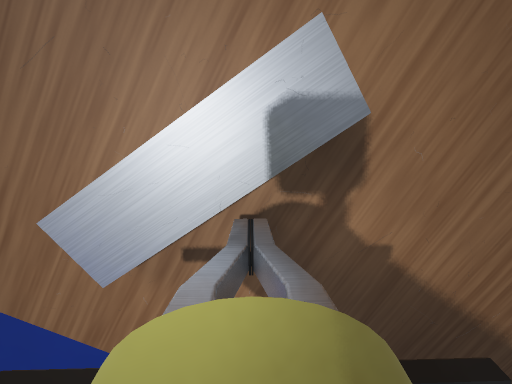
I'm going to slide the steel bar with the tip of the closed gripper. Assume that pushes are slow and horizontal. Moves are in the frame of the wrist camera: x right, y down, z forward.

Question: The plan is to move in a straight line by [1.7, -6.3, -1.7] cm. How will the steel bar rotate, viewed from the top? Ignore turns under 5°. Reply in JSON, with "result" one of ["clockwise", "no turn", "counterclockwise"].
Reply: {"result": "counterclockwise"}
